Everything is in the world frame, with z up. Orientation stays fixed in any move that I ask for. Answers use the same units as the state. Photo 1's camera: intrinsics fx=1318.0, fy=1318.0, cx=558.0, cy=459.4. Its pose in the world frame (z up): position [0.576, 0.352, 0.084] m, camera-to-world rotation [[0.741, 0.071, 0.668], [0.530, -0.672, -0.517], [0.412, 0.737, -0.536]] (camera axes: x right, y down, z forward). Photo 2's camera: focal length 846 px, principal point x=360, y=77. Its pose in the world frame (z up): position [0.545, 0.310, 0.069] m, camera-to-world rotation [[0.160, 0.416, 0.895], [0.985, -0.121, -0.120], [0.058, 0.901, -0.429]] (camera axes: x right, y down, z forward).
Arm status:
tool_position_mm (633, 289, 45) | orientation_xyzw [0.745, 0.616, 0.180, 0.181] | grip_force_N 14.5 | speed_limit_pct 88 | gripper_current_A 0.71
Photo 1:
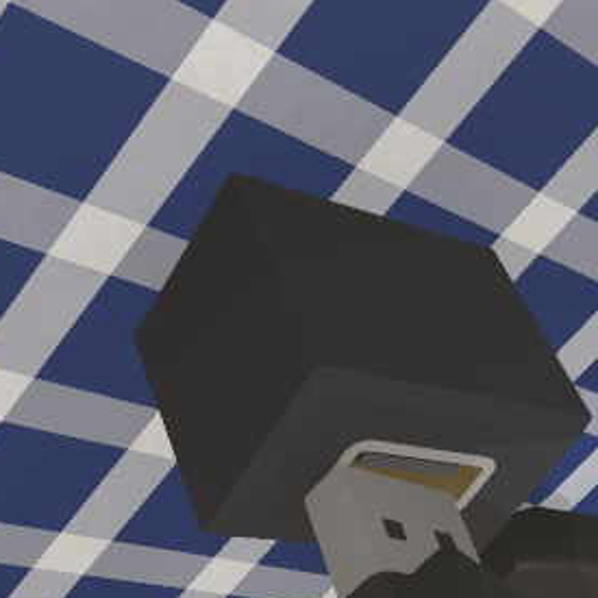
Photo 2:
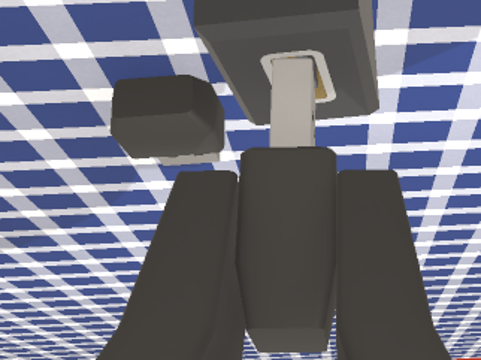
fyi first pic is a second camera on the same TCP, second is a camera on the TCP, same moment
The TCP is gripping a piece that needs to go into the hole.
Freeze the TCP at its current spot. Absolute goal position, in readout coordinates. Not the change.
(633, 289, 45)
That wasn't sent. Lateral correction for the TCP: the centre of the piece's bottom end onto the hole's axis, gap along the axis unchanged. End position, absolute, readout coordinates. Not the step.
(637, 289, 45)
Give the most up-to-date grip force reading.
14.5 N
